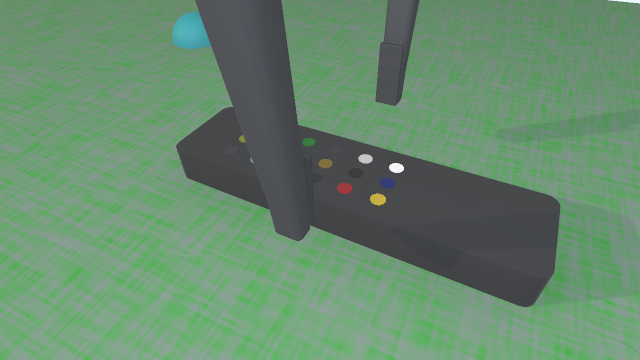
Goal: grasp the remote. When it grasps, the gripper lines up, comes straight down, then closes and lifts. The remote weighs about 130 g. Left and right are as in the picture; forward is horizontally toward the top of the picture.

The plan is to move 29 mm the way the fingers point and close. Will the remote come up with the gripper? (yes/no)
yes
